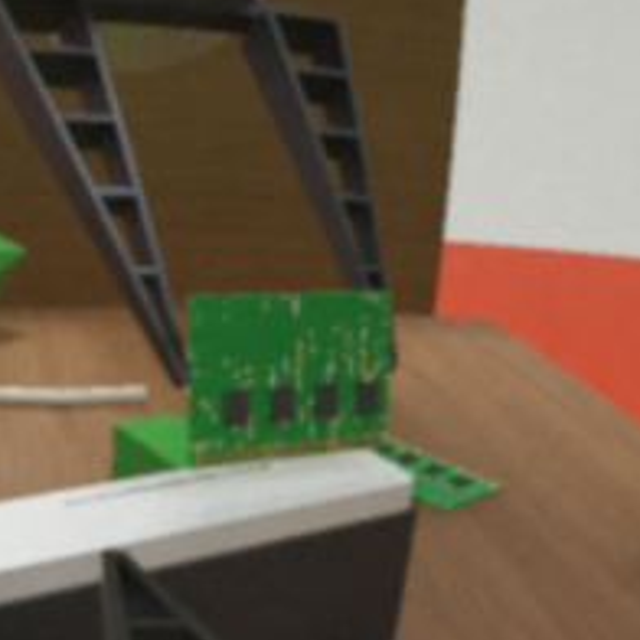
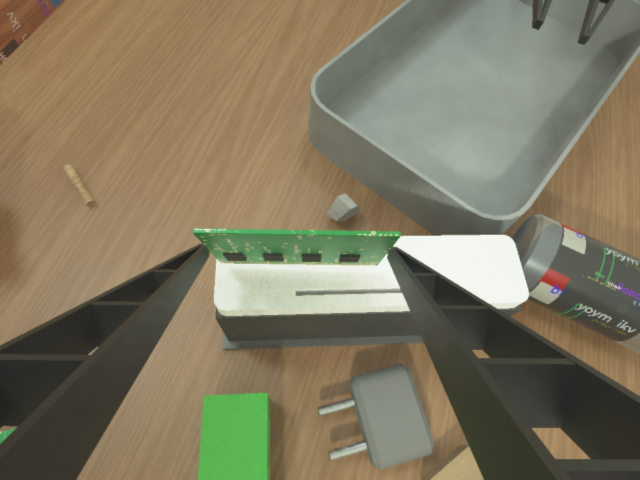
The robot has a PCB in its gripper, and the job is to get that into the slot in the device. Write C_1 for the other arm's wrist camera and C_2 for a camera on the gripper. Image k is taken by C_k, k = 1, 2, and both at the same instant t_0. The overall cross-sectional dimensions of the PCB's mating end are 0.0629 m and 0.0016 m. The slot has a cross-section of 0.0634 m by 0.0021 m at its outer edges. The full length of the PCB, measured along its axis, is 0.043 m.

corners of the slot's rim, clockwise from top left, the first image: (64, 501), (268, 463), (273, 466), (68, 505)

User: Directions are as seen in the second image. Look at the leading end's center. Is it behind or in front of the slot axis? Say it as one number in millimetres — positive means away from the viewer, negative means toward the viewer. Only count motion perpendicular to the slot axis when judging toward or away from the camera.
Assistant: 0
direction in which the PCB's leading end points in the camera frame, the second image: [-0.03, 0.27, 0.96]

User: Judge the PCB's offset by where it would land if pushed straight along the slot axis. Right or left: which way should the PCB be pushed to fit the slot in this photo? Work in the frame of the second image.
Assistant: It should be pushed to the right.
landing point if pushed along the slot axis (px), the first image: (290, 479)
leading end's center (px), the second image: (299, 262)
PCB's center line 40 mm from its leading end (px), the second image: (297, 235)
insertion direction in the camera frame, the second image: [-0.07, 0.44, 0.89]
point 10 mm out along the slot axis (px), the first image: (176, 447)

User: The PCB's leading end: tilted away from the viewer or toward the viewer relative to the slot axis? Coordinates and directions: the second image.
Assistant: away

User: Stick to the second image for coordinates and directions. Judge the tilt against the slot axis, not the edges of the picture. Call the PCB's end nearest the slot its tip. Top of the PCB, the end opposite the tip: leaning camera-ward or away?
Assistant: Camera-ward
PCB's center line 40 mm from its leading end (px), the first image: (295, 305)
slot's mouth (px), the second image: (373, 290)
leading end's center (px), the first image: (293, 457)

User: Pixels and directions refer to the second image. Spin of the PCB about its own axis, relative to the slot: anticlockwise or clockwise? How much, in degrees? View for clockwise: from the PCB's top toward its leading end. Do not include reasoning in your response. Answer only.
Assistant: clockwise, 3°

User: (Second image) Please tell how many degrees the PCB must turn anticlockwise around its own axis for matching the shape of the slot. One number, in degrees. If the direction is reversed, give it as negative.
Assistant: 3
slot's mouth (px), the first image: (174, 482)
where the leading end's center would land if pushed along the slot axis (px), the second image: (299, 268)
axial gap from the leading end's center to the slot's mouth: 6 mm
